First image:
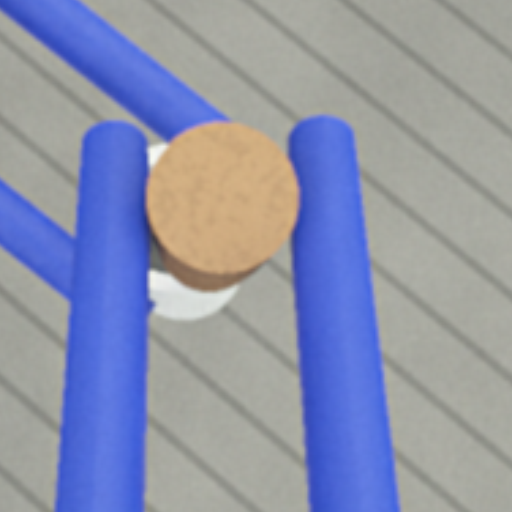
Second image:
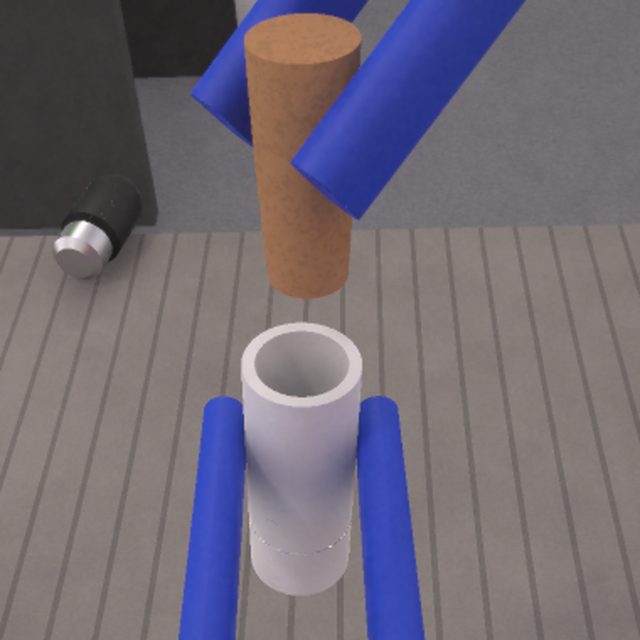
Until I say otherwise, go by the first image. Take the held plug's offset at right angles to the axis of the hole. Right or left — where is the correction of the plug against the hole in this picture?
Left
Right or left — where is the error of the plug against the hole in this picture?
Right
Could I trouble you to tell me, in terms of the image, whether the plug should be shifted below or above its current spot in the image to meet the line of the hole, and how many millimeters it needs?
Above, 3.9 mm
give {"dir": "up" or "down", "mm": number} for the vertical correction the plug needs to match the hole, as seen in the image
{"dir": "up", "mm": 3.9}
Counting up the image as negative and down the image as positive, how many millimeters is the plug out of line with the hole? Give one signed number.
+3.9 mm
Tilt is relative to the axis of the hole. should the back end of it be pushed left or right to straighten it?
left
